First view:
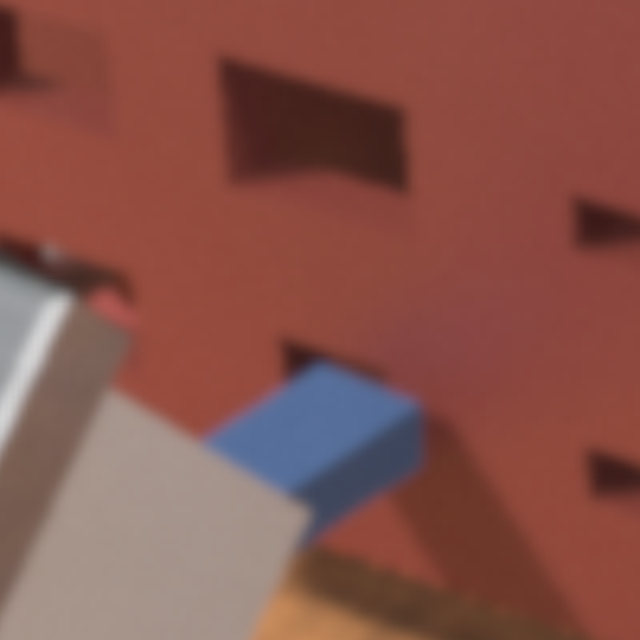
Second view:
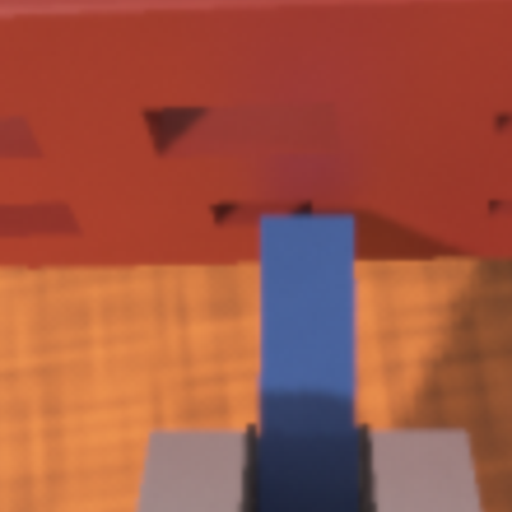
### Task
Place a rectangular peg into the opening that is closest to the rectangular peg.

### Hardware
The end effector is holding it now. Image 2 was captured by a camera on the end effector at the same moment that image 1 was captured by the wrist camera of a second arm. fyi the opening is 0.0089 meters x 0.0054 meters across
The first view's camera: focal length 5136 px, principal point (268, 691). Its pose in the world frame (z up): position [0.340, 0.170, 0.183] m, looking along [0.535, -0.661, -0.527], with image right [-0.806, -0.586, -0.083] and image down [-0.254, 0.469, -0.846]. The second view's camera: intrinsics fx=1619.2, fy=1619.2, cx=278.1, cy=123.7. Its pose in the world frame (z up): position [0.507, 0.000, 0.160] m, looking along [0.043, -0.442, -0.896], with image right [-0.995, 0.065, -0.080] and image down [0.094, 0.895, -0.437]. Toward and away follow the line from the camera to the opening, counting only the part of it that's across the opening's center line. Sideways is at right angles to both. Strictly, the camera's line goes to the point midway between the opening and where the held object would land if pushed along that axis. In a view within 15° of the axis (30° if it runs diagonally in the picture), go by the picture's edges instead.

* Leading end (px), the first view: (371, 415)
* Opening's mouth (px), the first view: (335, 390)
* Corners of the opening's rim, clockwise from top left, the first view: (278, 335), (387, 370), (393, 445), (285, 409)
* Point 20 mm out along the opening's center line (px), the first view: (128, 525)
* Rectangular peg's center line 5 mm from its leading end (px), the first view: (321, 448)
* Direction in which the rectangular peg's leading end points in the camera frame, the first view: [0.64, -0.45, 0.62]
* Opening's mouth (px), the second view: (262, 214)
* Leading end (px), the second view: (307, 226)
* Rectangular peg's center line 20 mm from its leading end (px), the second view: (308, 449)
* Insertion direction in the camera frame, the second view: [0.01, -0.90, 0.44]
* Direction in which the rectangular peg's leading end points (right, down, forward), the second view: [0.01, -0.90, 0.44]
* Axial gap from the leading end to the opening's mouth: 1 mm
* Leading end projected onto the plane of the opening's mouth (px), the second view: (307, 213)
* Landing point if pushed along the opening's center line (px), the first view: (384, 406)

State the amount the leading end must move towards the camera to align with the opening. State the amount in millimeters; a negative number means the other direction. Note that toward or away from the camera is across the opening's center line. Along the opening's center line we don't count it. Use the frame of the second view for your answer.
0

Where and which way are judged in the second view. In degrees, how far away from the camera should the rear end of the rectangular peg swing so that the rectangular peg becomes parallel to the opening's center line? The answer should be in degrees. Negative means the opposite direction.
0

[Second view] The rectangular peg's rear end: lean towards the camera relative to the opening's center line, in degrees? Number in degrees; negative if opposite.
0
